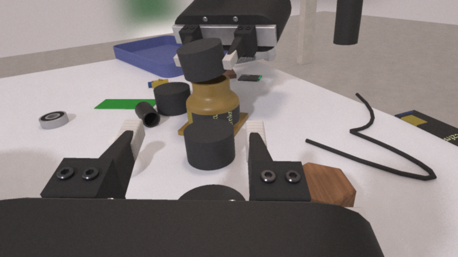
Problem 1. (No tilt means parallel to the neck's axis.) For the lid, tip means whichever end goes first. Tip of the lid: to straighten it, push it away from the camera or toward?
Toward
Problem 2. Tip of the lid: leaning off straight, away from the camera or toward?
Away
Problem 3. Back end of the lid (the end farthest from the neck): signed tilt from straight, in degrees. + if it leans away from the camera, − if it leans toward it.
-3°
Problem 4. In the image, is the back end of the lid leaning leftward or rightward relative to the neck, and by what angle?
Leftward, 9°
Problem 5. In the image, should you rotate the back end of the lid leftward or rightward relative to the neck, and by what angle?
Rightward, 9°
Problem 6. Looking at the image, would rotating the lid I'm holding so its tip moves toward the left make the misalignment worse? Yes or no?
No
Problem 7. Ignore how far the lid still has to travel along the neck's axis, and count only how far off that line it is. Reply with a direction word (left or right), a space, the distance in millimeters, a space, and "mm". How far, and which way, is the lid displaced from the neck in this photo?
left 3.7 mm
